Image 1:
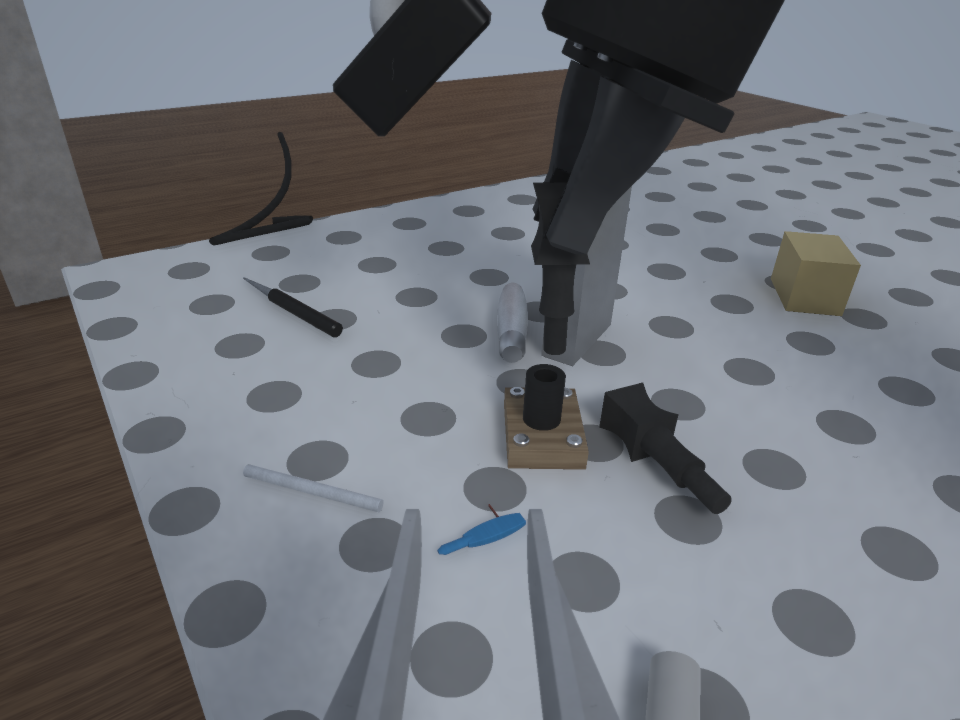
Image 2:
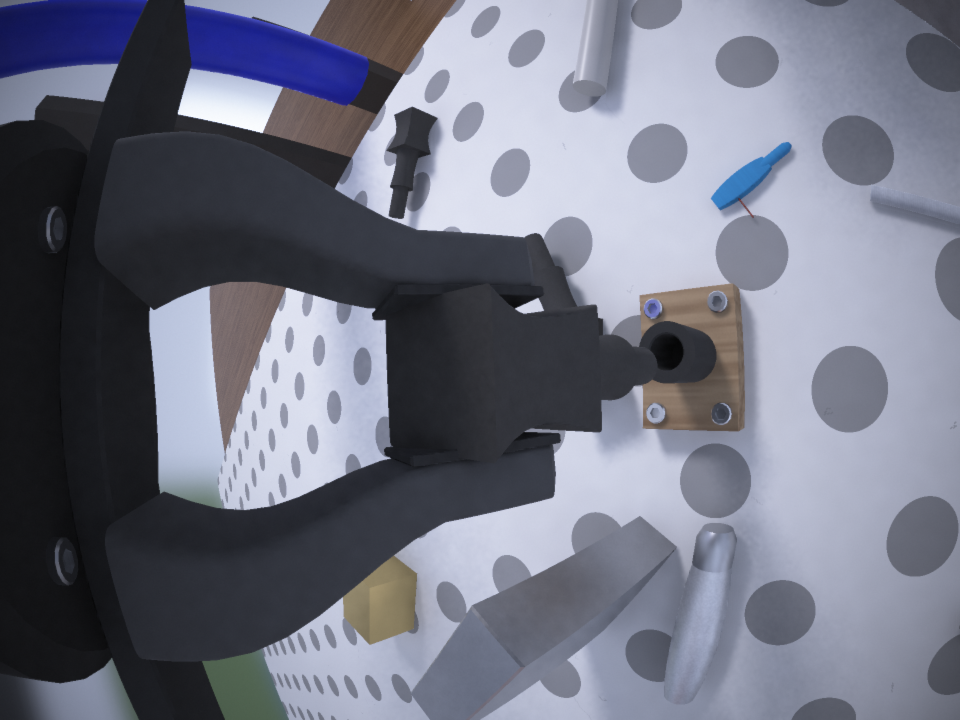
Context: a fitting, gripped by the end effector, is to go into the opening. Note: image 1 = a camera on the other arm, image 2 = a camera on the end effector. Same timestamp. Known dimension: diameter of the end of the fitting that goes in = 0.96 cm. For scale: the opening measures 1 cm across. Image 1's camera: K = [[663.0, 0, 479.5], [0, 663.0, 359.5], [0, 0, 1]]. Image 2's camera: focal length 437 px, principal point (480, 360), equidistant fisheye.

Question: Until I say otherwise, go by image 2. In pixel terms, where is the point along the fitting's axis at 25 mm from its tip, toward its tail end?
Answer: (595, 368)
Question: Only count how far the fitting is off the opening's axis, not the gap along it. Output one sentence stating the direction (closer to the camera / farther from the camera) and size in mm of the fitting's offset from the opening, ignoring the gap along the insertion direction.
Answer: The fitting is 3 mm farther from the camera.
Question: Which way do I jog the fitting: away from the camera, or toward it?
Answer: toward
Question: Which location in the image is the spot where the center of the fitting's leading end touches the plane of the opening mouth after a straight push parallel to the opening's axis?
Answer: (655, 366)
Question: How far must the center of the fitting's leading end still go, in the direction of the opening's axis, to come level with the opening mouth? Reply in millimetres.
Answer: 10 mm
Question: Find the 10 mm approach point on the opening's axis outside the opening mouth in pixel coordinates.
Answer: (652, 350)
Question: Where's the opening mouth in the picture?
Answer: (666, 352)
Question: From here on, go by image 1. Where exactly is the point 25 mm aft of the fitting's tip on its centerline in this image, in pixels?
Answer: (557, 296)
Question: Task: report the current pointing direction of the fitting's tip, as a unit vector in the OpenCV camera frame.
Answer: [0.01, 0.86, 0.51]
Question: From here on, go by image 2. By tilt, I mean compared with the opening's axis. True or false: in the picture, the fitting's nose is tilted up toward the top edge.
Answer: True
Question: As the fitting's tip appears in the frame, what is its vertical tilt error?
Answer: Tip tilted up
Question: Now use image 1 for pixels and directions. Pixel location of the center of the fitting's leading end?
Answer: (554, 349)
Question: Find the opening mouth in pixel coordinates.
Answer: (545, 374)
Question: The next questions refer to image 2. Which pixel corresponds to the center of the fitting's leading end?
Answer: (640, 365)
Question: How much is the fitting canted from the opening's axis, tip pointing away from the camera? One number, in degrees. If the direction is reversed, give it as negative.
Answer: 2
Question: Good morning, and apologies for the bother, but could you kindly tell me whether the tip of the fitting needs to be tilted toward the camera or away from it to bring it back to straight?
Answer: Toward
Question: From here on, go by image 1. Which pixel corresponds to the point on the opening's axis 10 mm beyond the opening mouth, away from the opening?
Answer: (547, 355)
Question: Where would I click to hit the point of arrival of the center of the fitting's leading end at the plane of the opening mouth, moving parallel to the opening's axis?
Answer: (552, 370)
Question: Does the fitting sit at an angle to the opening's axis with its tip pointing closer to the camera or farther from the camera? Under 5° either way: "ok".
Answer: ok
